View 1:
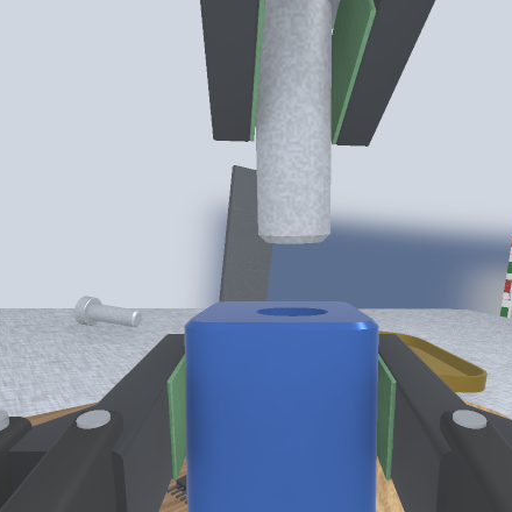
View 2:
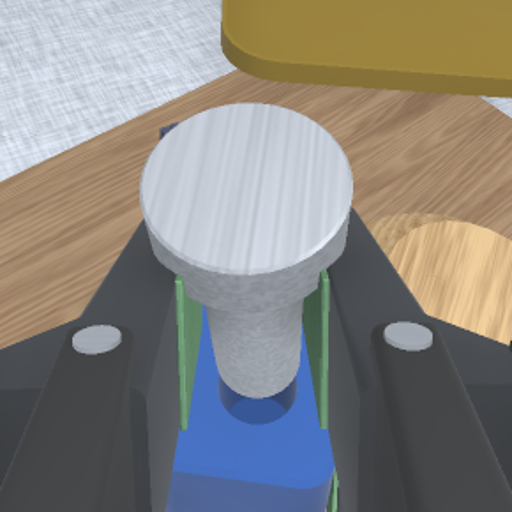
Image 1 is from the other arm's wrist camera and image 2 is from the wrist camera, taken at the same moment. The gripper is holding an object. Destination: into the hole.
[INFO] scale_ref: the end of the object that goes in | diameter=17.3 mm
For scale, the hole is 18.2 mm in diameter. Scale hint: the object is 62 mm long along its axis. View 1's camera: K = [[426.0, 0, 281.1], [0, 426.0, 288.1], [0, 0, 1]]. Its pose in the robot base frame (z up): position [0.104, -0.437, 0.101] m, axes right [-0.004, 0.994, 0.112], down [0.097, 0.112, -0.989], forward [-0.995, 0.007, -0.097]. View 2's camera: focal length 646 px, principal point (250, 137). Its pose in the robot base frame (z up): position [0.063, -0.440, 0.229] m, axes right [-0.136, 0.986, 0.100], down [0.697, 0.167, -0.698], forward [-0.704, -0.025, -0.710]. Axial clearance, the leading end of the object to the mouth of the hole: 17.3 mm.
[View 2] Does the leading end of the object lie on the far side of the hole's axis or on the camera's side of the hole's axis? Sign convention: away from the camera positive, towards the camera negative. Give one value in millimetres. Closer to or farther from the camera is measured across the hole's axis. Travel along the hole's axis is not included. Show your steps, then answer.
View 2: tip at (258, 358), hole at (257, 384)
View 1: tip at (294, 241), hole at (291, 311)
Let g be the gap along the axis, d the offset away from view 2's camera, and s the offset to the right in view 2
s ≈ 0.1 mm
In view 2 it looks 5.1 mm out along the axis: 0.44 g + 0.9 d = 5.1
In view 1 it looks 16.8 mm out along the axis: 0.99 g + 0.12 d + 0.02 s = 16.8
Solving: g = 17.3 mm, d = -2.8 mm
Answer: -2.8
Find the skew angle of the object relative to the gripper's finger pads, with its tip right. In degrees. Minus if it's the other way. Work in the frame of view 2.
2
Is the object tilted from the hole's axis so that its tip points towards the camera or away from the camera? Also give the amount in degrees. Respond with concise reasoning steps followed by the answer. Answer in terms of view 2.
Tip at (258, 358)
50 mm back along its center line: (248, 225)
If it were straight, that would be at (258, 197)
The difference has a component of 27.4 px towards the camera
At about 5.03 px/mm, that's 27.4 / 5.03 = 5.4 mm
Its tail end leans asin(5.4 / 50) = 6° that way, so its tip points away from the camera
Answer: 6 deg away
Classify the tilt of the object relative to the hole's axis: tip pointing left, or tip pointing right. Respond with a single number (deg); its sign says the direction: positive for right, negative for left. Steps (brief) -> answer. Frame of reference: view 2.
Tip at (258, 358)
50 mm back along its center line: (248, 225)
If it were straight, that would be at (258, 197)
The difference has a component of 9.2 px left
At about 6.59 px/mm, that's 9.2 / 6.59 = 1.4 mm
Its tail end leans asin(1.4 / 50) = 2° that way, so its tip points right
Answer: 2
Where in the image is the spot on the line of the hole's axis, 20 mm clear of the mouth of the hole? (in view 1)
(292, 231)
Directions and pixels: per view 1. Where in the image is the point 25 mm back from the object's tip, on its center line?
(293, 132)
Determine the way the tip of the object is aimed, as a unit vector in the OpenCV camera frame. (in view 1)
[0.01, 0.98, 0.18]
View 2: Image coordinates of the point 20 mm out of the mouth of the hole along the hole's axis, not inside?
(257, 339)
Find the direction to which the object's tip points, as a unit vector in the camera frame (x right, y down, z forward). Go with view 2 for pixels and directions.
[0.04, 0.65, 0.76]
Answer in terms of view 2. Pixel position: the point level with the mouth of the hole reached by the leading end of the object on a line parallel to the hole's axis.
(258, 397)
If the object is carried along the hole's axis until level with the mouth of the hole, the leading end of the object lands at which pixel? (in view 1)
(294, 312)
